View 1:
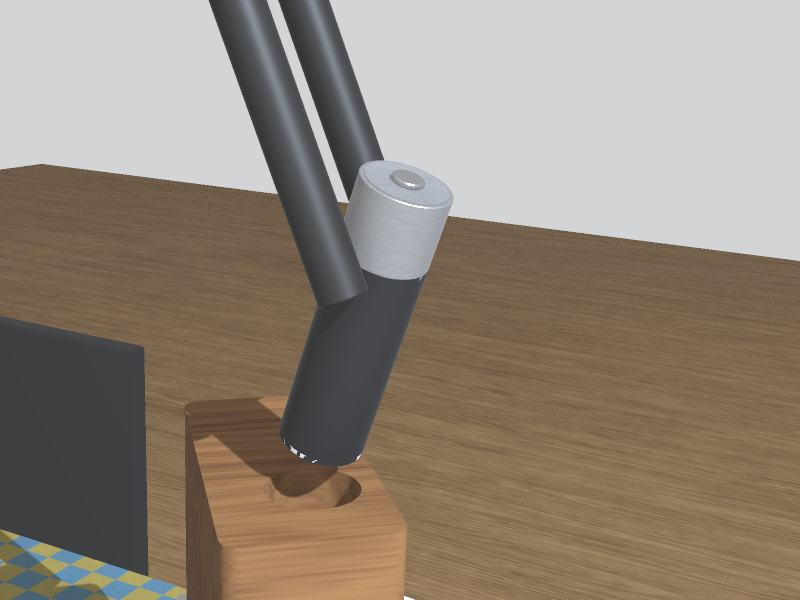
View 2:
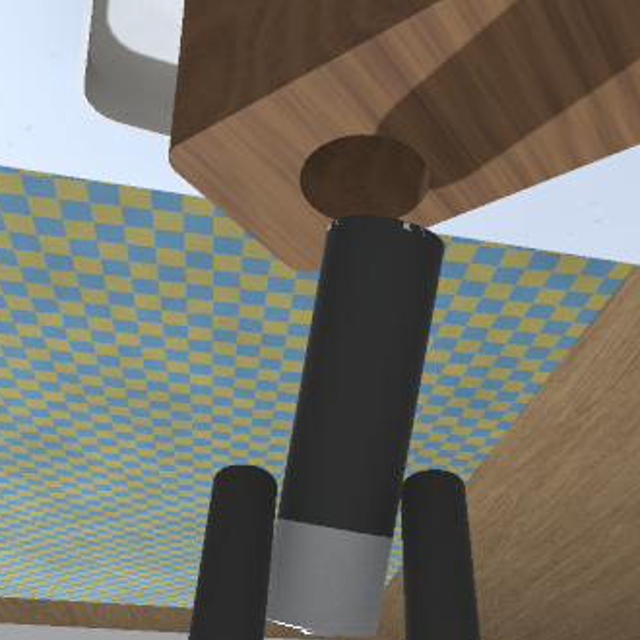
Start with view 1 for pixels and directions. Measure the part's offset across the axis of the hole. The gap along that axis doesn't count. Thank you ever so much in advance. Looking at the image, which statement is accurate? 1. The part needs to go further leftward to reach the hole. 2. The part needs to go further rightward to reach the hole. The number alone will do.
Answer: 1
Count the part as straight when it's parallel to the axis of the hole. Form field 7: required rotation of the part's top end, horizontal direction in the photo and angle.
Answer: Left, 14°
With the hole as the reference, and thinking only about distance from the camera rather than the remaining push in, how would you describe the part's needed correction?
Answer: Closer to the camera
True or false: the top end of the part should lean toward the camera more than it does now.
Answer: False
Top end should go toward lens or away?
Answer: away
